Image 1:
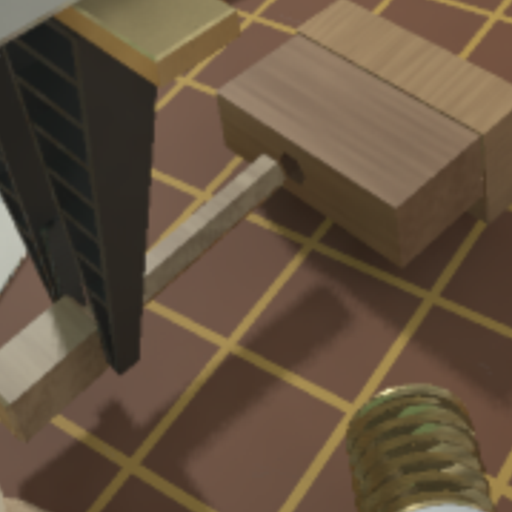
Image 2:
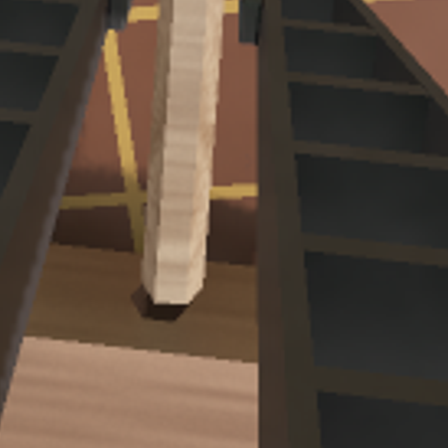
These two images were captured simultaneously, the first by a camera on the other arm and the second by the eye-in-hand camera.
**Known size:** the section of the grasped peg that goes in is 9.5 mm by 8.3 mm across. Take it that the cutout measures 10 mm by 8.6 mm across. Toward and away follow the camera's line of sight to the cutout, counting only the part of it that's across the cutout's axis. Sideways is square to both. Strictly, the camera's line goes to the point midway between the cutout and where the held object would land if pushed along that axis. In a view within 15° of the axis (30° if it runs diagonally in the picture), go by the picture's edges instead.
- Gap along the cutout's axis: 5.1 mm
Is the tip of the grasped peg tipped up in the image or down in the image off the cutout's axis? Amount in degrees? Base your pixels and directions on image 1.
3° up
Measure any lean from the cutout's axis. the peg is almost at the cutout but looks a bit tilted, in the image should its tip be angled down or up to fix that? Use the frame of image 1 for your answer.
its tip should be angled down.
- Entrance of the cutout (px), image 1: (292, 168)
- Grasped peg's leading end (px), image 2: (172, 284)
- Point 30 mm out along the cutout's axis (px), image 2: (175, 133)
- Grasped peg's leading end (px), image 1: (272, 170)
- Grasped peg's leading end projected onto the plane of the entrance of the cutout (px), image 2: (169, 311)
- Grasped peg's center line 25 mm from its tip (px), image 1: (200, 232)
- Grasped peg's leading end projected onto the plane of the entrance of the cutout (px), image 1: (287, 159)
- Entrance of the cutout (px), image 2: (160, 299)
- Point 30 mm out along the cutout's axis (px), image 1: (203, 237)
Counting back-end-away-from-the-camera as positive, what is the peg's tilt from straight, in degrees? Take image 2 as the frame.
3 degrees
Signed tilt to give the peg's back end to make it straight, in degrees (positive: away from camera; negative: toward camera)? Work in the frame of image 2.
-3°
